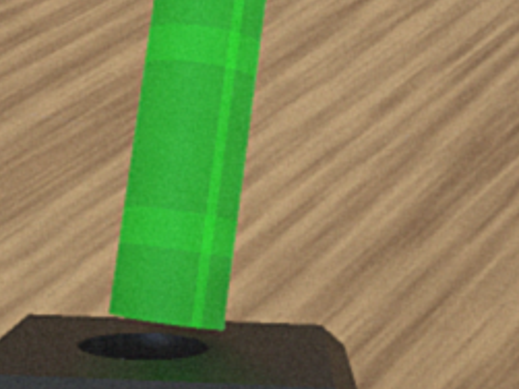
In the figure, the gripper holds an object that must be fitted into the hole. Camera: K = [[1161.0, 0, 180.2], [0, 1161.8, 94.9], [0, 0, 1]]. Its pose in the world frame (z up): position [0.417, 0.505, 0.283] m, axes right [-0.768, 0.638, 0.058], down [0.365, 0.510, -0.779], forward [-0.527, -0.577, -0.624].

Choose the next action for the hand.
Tilt the object's back end 7 degrees left and 8 degrees toward the camera, pivoting on its tip. Shift the object 1.8 mm left and 3.4 mm toward the camera. Then push it straight in.
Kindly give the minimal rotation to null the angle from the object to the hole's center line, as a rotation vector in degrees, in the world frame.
[-3, 9, 5]
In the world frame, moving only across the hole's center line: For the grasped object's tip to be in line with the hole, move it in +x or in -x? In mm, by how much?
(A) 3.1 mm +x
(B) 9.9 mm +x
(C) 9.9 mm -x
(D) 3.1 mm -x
A
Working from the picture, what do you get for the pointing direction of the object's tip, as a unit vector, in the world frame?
[0.54, 0.50, -0.68]
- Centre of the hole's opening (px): [143, 345]
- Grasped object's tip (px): [165, 321]
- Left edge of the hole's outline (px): [77, 344]
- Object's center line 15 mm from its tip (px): [190, 144]
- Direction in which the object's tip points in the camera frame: [-0.14, 0.98, -0.15]
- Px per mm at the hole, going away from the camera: 2.6
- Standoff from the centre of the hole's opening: 1.4 mm
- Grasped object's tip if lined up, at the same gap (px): [143, 328]
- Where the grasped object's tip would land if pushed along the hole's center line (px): [165, 337]
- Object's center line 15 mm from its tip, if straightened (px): [169, 142]
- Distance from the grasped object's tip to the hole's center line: 3.8 mm
